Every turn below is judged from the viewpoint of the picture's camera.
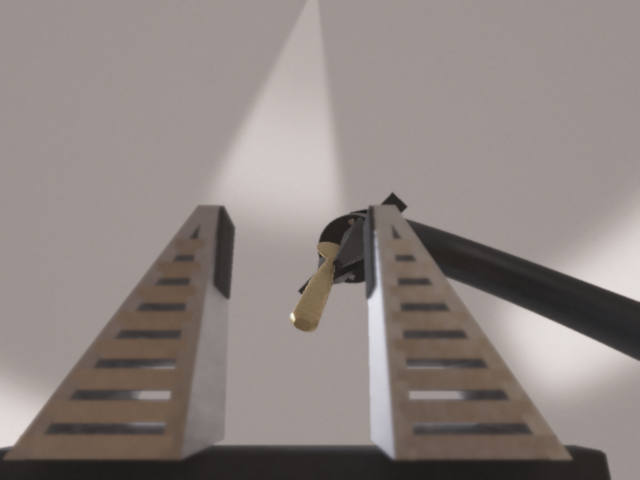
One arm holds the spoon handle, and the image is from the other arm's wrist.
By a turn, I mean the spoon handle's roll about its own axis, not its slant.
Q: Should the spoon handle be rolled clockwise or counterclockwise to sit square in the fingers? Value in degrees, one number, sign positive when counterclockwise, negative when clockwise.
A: -20
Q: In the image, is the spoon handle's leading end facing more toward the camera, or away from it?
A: toward
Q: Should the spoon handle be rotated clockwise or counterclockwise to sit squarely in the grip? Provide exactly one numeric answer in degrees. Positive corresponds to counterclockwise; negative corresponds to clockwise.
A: -20
